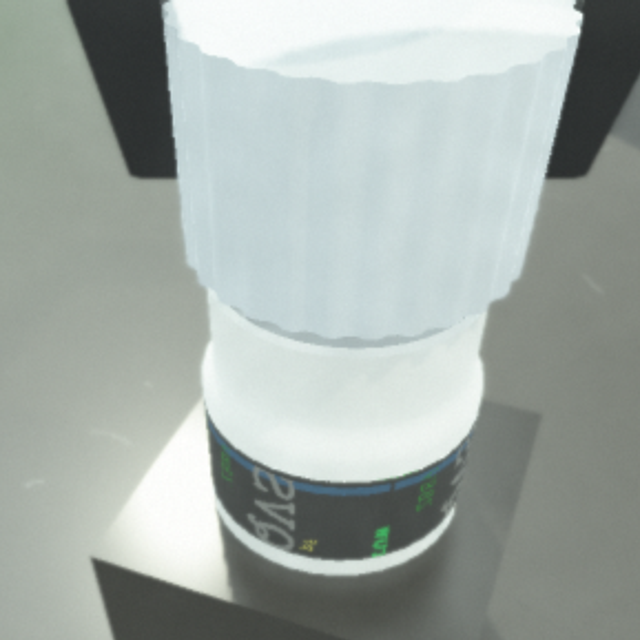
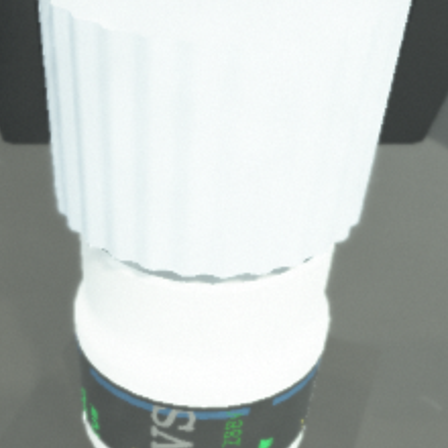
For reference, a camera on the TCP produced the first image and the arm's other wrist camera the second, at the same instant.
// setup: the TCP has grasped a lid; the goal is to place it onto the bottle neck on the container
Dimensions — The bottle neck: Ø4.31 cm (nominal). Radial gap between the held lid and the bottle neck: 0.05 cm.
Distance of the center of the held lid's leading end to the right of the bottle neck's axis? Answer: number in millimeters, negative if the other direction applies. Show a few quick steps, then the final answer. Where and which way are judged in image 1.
Bottom at (352, 239), bottle neck at (349, 265)
Gap along the axis ≈ 4.1 mm
Pushed straight on, it lands at (351, 265)
Its miss has a component of 1.9 px to the right
Scale that way ≈ 6.64 px/mm
Offset = 1.9 / 6.64 = 0.3 mm
=> 0.3
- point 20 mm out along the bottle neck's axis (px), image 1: (358, 129)
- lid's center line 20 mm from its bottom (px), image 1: (363, 95)
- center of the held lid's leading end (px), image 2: (207, 189)
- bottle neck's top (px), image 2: (207, 211)
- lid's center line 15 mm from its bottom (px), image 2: (214, 93)
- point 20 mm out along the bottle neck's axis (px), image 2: (216, 87)
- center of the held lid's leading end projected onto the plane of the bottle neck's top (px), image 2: (206, 212)
